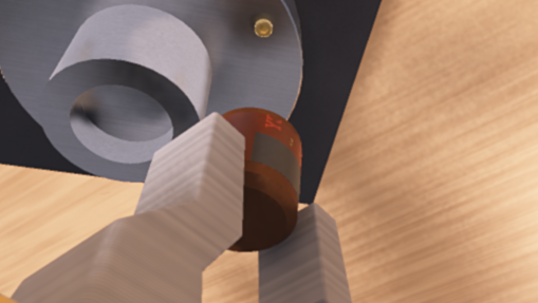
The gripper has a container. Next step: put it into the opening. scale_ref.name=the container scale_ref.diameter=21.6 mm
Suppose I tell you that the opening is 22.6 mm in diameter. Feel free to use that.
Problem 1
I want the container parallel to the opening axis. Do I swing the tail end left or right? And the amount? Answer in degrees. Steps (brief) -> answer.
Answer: Leading end at (254,142)
20 mm back along its center line: (243,202)
If it were straight, that would be at (250,206)
The difference has a component of 8.0 px left
At about 5.02 px/mm, that's 8.0 / 5.02 = 1.6 mm
Its tail end leans asin(1.6 / 20) = 5° that way, so its leading end points right
Answer: Right, 5°
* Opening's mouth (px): (122,126)
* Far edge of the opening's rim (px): (118,162)
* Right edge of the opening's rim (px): (172,136)
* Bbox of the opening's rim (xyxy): [69, 84, 172, 163]
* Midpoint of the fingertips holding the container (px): (251,190)
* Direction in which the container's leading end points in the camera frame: [0.02, -0.60, 0.80]
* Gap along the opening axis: 3.5 mm
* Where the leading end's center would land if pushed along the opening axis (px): (255,132)
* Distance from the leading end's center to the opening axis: 30.0 mm
